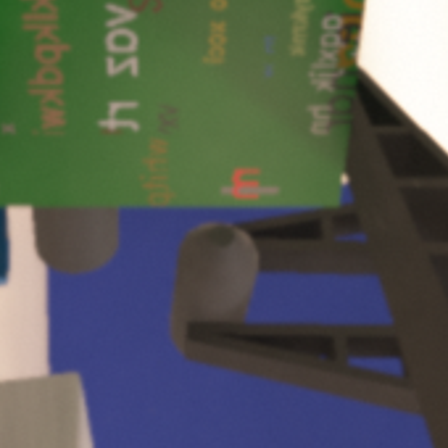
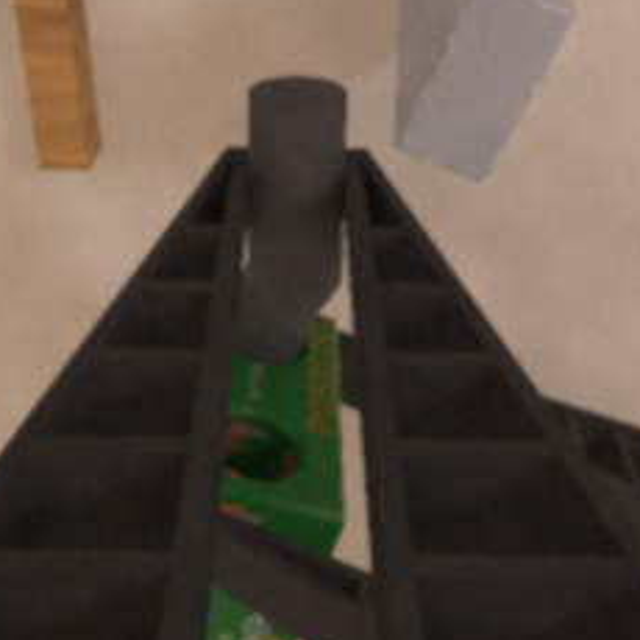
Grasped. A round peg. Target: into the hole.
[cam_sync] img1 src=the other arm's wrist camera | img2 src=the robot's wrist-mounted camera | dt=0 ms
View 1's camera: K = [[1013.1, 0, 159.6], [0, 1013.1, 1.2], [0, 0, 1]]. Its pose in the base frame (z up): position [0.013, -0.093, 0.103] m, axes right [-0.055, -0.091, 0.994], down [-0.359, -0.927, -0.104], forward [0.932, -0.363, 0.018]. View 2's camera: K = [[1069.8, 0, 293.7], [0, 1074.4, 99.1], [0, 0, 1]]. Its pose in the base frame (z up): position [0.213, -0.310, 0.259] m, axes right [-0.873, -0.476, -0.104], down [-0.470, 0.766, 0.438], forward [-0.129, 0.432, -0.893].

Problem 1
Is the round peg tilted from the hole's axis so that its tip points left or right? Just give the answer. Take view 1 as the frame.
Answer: right

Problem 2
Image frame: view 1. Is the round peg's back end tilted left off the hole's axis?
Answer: yes

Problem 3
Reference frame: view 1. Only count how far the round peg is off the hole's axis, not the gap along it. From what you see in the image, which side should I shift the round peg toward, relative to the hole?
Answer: The right

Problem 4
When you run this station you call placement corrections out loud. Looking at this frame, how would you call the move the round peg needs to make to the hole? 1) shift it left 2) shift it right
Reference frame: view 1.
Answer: 2

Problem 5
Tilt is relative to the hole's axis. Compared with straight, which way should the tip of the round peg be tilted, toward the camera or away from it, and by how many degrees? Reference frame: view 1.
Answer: Away from the camera, 15.6°

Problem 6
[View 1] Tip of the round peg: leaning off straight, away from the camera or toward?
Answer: Toward
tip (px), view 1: (222, 235)
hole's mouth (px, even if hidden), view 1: (250, 144)
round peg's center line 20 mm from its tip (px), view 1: (213, 283)
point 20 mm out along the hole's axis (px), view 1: (245, 226)
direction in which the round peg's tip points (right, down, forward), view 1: [0.04, -0.65, -0.76]
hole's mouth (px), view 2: (256, 441)
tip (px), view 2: (295, 325)
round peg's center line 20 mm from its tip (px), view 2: (296, 220)
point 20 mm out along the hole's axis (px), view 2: (288, 350)
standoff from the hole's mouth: 22.2 mm
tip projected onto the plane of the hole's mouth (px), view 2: (259, 426)
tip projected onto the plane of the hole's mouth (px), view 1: (226, 145)

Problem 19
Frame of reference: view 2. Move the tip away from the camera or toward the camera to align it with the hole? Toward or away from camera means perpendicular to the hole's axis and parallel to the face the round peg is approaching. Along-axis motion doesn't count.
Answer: toward

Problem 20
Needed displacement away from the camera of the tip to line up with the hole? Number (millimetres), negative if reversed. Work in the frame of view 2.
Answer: -4.2
